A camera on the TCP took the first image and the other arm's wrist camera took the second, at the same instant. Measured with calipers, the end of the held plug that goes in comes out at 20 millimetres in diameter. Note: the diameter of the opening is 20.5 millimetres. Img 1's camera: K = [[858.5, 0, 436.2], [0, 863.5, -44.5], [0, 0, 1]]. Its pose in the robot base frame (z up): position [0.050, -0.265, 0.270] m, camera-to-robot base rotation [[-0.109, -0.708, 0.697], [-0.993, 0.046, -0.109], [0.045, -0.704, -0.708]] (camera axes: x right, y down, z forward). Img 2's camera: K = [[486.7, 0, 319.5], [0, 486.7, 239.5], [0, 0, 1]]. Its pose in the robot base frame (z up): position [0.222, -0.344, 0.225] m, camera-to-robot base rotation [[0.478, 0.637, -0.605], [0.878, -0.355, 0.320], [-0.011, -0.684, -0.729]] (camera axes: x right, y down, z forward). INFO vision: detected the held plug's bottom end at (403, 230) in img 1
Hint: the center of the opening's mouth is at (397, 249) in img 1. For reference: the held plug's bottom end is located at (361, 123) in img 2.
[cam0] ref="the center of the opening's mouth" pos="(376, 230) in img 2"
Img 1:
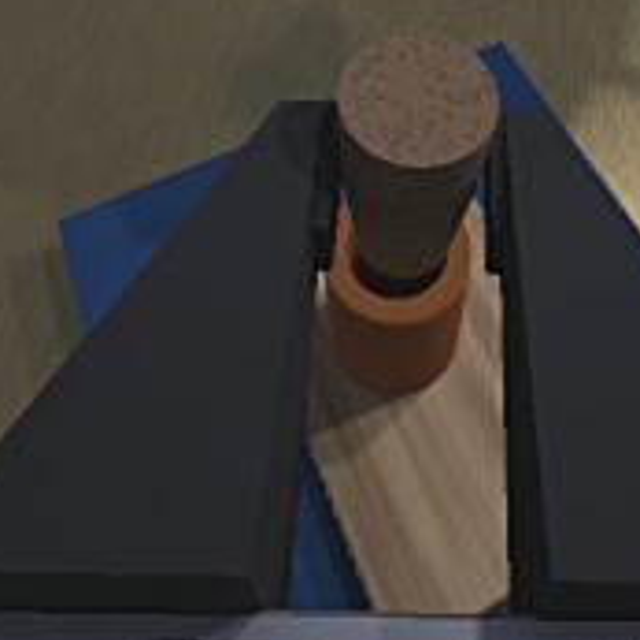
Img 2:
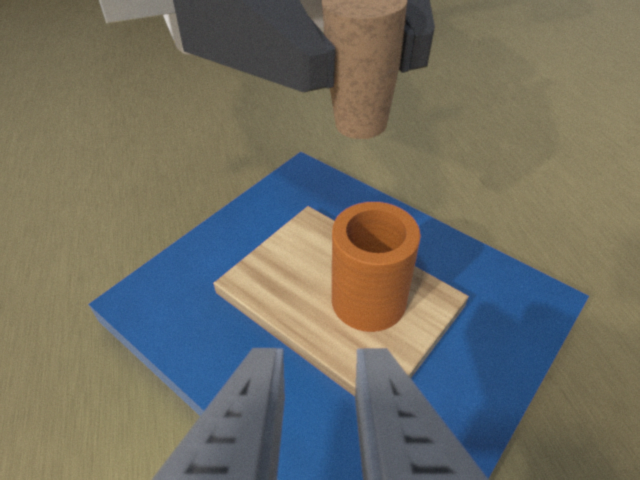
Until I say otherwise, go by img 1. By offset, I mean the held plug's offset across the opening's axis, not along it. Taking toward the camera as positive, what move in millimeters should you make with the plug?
-13.6 mm

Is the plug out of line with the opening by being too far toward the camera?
Yes

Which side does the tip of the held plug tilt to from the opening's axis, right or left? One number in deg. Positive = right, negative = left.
-2

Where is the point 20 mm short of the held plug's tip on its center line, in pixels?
(411, 163)

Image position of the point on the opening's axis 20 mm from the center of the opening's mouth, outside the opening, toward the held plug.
(399, 198)

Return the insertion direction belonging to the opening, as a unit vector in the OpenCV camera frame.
[-0.05, 0.70, 0.71]

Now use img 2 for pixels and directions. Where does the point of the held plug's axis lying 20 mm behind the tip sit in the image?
(362, 62)

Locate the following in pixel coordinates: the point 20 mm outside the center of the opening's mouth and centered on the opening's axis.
(380, 185)

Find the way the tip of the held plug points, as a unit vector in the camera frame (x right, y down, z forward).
[0.04, 0.67, 0.74]

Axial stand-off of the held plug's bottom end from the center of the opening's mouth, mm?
34.4 mm

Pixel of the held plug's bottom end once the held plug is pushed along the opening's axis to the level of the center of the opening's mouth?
(356, 206)

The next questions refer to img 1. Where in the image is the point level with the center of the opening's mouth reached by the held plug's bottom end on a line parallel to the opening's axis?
(400, 317)
